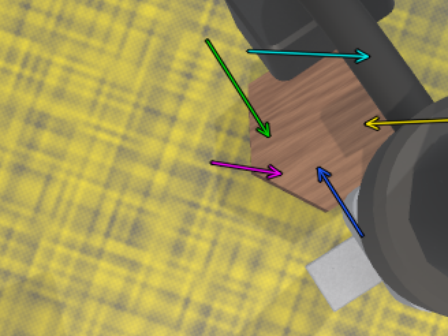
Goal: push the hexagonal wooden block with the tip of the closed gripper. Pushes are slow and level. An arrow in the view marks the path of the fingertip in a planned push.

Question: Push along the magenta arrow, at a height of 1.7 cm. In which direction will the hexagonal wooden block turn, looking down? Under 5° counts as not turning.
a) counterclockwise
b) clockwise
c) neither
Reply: a

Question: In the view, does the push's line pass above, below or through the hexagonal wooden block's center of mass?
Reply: Below it

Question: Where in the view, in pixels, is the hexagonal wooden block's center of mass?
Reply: (323, 127)

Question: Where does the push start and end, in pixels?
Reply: From (212, 162) to (279, 173)
